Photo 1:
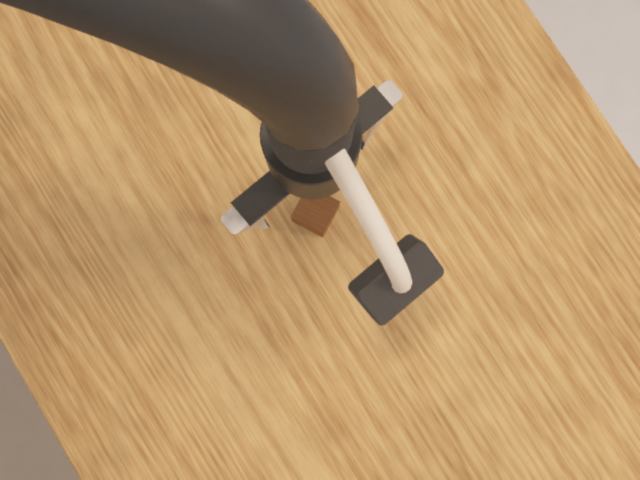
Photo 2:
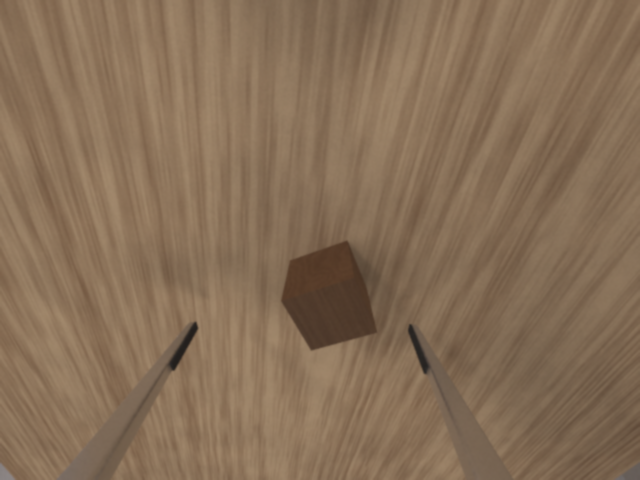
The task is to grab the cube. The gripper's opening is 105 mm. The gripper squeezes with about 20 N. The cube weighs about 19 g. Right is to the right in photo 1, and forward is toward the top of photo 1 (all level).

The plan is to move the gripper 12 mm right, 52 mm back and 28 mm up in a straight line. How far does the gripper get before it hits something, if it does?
All the way
